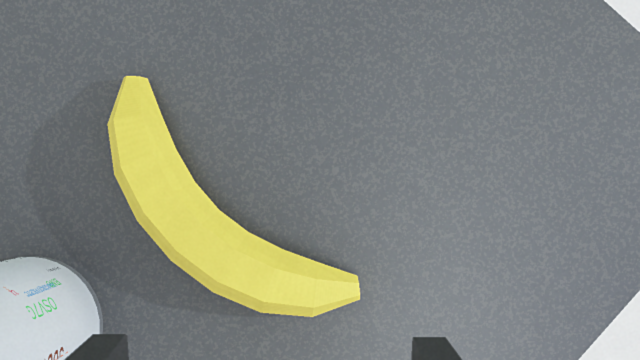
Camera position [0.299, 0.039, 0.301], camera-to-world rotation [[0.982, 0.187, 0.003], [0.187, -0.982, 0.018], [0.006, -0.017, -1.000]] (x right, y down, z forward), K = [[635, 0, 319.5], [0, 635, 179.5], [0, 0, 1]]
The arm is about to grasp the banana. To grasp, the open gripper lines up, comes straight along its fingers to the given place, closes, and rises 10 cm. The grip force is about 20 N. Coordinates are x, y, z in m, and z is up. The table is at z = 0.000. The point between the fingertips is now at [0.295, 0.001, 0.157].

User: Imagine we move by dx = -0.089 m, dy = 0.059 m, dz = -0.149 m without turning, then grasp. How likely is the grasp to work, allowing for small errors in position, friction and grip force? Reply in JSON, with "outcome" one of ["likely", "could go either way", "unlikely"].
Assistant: {"outcome": "could go either way"}

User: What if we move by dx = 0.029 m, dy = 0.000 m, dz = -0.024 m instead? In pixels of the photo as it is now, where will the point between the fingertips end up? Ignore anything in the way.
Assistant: [385, 351]

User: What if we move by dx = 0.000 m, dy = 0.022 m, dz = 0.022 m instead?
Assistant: [283, 268]
